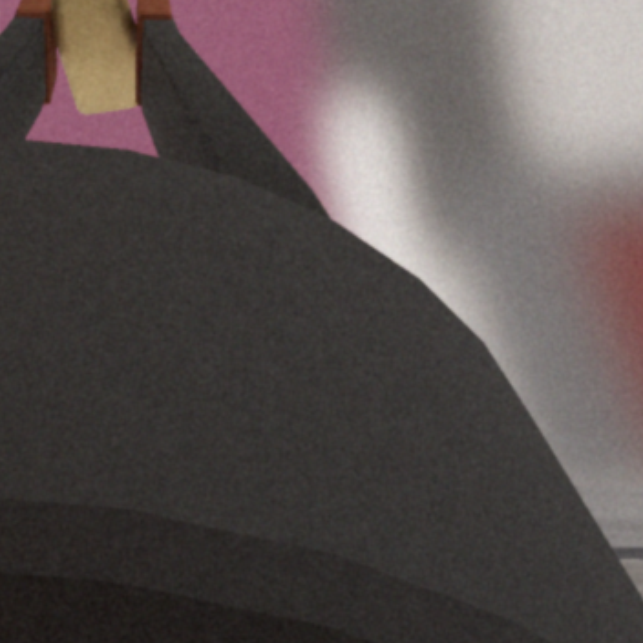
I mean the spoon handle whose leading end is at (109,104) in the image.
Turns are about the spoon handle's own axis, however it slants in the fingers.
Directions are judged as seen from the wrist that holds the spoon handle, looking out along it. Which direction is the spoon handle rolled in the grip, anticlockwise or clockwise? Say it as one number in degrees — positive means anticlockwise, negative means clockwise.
9
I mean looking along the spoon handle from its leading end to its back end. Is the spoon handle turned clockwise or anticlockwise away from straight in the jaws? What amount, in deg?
Clockwise, 9 degrees
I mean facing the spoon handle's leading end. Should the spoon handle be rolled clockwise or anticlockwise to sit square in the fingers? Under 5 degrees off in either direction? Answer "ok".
Anticlockwise
